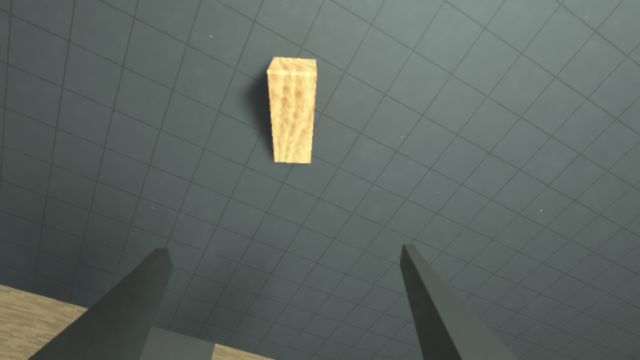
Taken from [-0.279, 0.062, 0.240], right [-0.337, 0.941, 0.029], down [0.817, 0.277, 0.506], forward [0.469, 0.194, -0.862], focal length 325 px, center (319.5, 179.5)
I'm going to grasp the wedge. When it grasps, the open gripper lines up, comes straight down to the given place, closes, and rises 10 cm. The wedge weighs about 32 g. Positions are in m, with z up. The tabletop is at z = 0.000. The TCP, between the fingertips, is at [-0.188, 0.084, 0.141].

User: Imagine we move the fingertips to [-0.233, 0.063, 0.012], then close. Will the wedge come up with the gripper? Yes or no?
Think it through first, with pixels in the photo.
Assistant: Open fingertips: [218, 65] and [358, 65]
Their height above the table: 0.012 m
Way in: clear.
The fingers overlap it by 0.029 m from their tips.
Width at the pads: 0.028 m
Once gripped, the pads press on it head-on.
Weight: about 32 g
Center of mass: [293, 104], 0.027 m horizontally from the middle of where it's gripped
The pads can hold that.
Answer: Yes
